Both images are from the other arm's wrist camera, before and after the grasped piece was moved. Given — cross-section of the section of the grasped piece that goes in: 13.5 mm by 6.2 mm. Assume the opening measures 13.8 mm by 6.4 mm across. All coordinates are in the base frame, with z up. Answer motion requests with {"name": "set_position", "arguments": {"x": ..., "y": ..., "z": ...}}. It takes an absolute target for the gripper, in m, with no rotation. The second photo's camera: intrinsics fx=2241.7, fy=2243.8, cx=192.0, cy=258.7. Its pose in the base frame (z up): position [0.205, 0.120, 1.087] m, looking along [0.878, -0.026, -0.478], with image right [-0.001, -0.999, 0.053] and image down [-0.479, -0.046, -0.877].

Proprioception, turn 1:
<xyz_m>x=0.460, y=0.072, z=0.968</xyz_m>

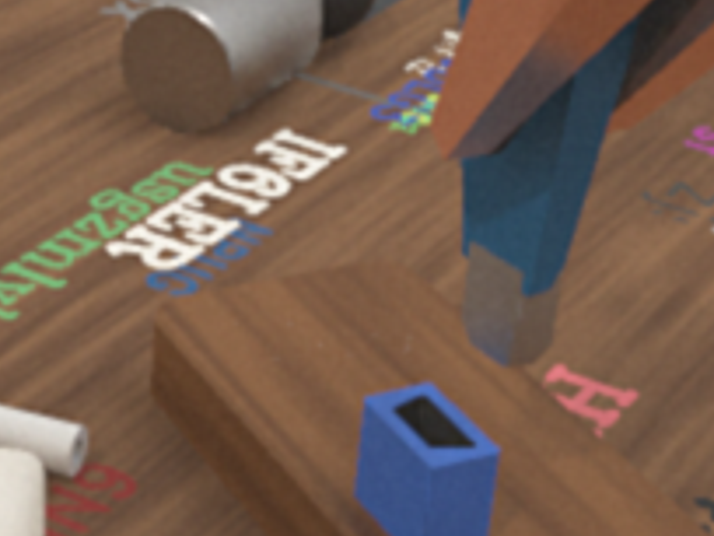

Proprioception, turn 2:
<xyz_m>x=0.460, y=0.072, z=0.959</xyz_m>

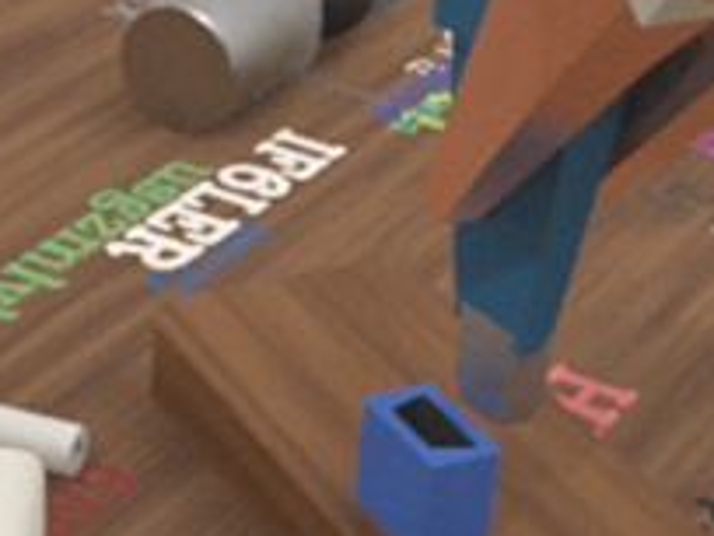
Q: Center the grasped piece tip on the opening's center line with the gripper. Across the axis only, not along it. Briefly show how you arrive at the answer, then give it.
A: Now at x=0.460, y=0.072, z=0.959
Move by x=-0.004, y=0.008, z=0.000
x: 0.460 - 0.004 = 0.456
y: 0.072 + 0.008 = 0.080
z: 0.959 + 0.000 = 0.959
So: {"name": "set_position", "arguments": {"x": 0.456, "y": 0.080, "z": 0.959}}
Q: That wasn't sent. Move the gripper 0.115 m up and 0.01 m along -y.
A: {"name": "set_position", "arguments": {"x": 0.460, "y": 0.062, "z": 1.074}}
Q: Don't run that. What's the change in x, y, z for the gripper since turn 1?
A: x=0.000, y=0.000, z=-0.009
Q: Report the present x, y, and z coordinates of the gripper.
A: x=0.460, y=0.072, z=0.959
